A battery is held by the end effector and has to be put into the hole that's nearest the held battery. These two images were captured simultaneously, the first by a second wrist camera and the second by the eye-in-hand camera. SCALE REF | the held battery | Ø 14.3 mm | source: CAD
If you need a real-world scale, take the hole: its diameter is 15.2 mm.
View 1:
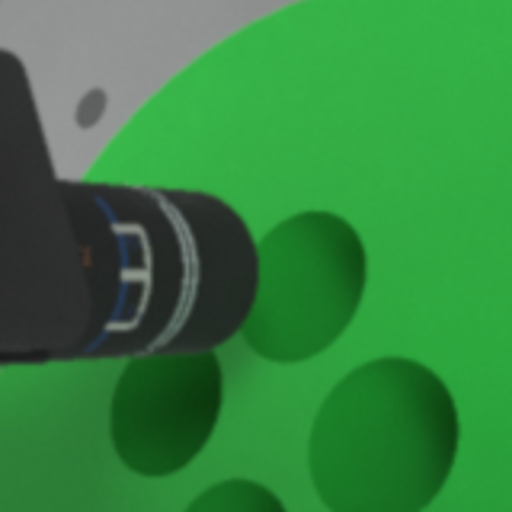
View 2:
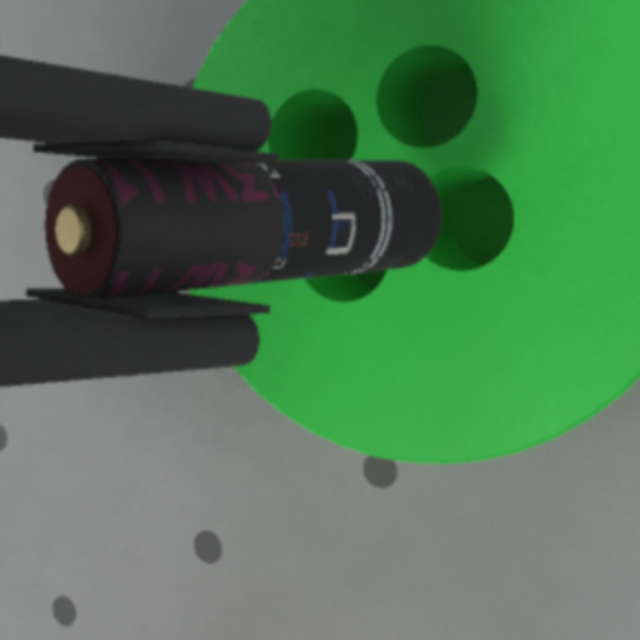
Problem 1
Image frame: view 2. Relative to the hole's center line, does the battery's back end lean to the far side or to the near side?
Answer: Far side

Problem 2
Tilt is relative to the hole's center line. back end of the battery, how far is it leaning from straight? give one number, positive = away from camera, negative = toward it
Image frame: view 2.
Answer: +20.4°

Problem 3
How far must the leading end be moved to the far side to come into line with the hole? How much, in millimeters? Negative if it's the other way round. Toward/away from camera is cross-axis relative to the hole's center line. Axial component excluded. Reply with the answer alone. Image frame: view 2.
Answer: -4

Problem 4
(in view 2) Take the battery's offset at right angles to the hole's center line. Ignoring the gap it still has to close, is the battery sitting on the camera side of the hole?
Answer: No

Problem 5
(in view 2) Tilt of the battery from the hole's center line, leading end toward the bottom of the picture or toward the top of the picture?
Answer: Up

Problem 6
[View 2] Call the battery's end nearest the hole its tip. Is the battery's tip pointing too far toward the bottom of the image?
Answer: No
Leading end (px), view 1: (189, 271)
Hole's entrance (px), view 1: (298, 286)
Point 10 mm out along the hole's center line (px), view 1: (228, 252)
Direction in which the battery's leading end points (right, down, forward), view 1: [0.68, 0.01, 0.73]
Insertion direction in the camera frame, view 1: [0.78, 0.31, 0.55]
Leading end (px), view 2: (398, 214)
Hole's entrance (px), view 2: (460, 218)
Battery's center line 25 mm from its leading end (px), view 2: (260, 221)
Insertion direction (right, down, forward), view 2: [0.50, 0.02, 0.86]
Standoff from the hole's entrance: 16 mm
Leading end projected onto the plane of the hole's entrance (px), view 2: (432, 217)
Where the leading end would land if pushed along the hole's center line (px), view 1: (304, 323)
